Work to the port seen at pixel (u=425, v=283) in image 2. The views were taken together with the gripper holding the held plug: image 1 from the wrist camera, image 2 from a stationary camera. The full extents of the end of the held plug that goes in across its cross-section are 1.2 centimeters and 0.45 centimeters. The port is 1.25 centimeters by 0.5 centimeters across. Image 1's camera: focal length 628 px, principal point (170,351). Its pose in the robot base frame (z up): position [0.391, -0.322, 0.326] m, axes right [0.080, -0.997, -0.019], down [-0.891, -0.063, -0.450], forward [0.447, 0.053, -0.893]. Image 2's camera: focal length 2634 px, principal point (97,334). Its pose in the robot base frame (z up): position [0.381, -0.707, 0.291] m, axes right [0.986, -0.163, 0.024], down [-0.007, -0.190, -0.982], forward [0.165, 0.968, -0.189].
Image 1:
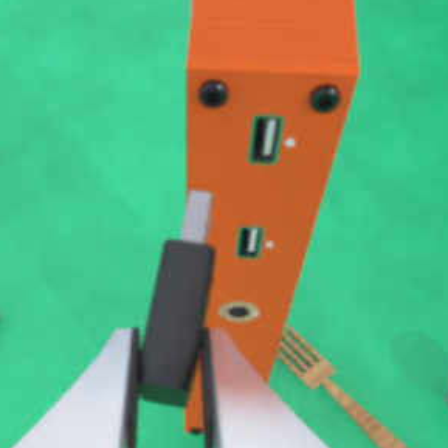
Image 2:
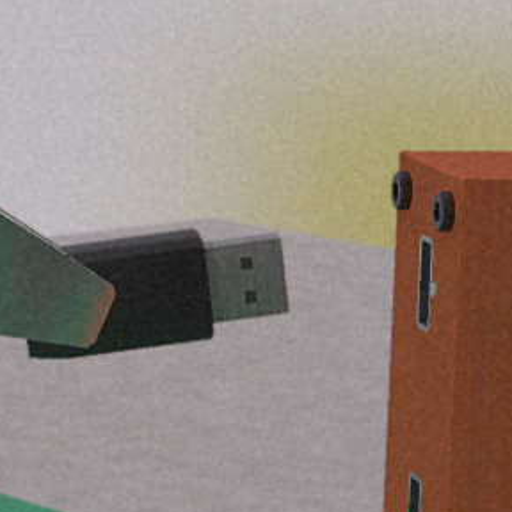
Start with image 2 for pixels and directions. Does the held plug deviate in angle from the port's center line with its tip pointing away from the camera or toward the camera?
toward
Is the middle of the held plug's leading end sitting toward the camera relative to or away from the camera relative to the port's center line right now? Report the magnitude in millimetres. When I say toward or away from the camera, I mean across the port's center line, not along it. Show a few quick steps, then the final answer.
Image 2: tip at (283,272), port at (425,283)
Image 1: tip at (200,206), port at (265,140)
Let g be the gap along the axis, d the offset away from image 2's camera, and s the offset downward in image 2
s ≈ -1.7 mm
In image 2 it looks 21.5 mm out along the axis: 0.96 g + 0.29 d = 21.5
In image 1 it looks -12.8 mm across the axis (right is positive): -1.0 d + 0.07 s = -12.8
Solving: g = 18.6 mm, d = 12.7 mm
Answer: 12.7 mm away
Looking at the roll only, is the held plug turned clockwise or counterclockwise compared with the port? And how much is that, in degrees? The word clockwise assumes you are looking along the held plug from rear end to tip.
1° clockwise
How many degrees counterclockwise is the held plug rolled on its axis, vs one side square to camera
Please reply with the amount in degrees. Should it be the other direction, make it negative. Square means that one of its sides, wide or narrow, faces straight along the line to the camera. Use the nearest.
-12
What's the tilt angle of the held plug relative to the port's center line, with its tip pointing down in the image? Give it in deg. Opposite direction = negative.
-8
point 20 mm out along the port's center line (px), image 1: (264,214)
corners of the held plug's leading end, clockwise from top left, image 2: (277,231), (281,236), (289,313), (286,307)
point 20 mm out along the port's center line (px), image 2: (294,283)
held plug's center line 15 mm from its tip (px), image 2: (186,285)
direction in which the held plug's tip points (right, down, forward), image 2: [0.99, -0.14, 0.03]
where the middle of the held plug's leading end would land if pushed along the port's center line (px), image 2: (401,271)
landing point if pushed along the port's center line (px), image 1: (205,139)
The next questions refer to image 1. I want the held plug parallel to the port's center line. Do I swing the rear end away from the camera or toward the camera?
toward
